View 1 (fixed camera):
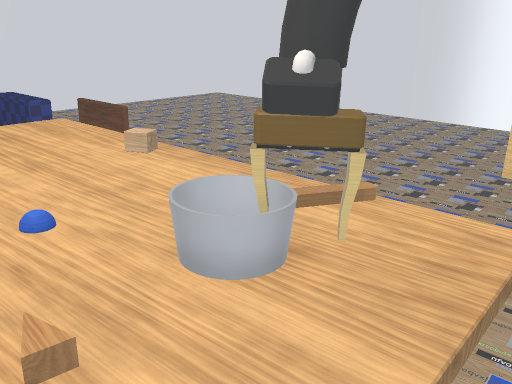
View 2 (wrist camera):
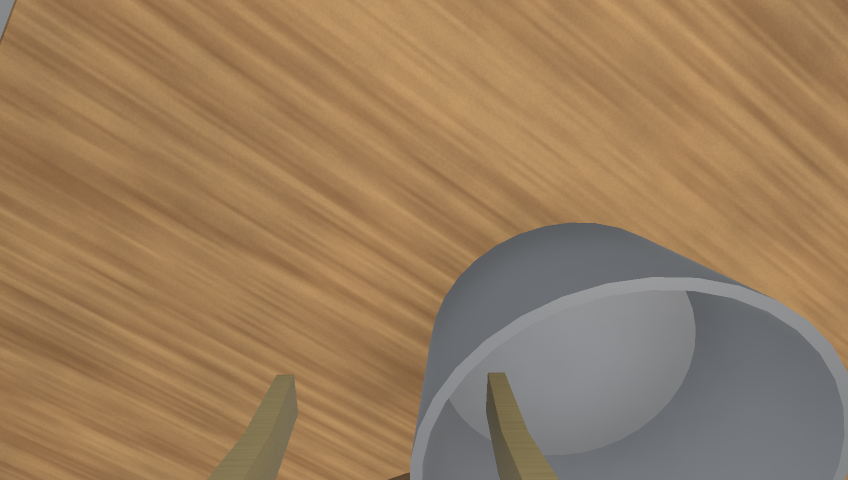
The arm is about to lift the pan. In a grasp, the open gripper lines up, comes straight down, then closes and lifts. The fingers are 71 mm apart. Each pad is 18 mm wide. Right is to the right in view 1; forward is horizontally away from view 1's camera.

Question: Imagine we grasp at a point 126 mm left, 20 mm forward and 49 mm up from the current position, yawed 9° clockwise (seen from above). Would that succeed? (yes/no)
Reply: no
